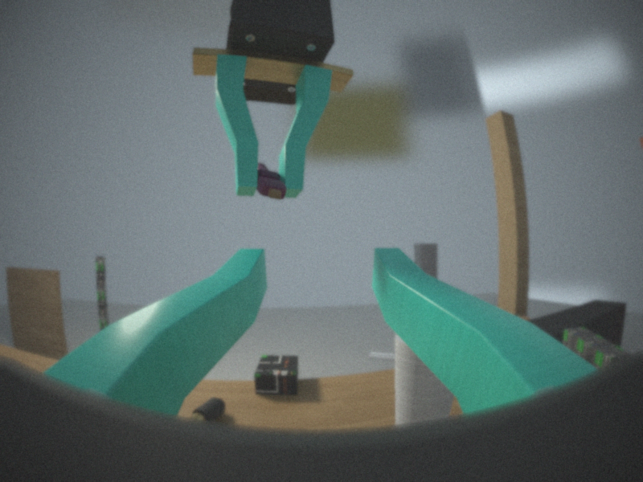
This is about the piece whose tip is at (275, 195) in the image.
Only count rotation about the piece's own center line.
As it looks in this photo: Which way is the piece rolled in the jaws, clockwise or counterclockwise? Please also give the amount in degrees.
8° clockwise
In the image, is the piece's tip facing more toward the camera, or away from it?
toward
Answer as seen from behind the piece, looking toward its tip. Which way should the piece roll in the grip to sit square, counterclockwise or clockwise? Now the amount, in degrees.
8° clockwise
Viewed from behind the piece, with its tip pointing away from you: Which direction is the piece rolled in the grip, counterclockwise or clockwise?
counterclockwise
